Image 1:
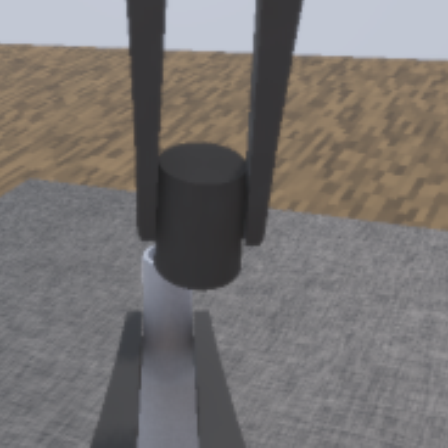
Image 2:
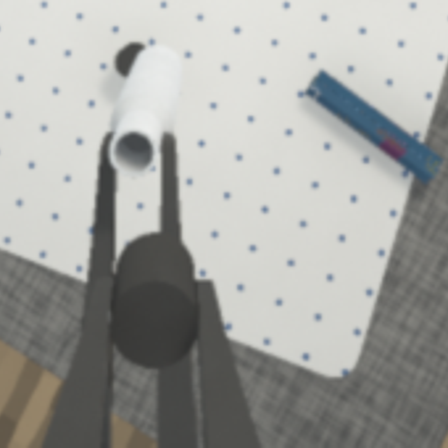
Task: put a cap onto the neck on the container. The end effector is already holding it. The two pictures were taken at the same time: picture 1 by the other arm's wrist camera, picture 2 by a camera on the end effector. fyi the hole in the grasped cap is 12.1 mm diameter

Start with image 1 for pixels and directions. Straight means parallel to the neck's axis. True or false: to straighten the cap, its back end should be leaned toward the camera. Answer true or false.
false
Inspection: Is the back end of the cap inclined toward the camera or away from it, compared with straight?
The back end is inclined 6° toward the camera.
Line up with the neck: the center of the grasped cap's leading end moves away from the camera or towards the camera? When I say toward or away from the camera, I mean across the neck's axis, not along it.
away
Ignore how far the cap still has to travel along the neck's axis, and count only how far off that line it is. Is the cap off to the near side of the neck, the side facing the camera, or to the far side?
near
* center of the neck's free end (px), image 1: x=167, y=254
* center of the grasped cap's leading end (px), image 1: x=197, y=264
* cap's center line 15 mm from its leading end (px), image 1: x=201, y=186
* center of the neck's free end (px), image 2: x=133, y=152
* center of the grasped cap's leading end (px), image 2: x=155, y=270
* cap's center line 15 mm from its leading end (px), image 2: x=154, y=311
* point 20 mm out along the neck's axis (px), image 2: x=125, y=181
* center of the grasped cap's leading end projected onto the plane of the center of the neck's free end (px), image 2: x=157, y=255
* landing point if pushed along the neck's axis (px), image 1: x=197, y=309
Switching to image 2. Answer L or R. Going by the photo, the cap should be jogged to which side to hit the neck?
L
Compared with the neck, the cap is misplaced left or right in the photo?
Right
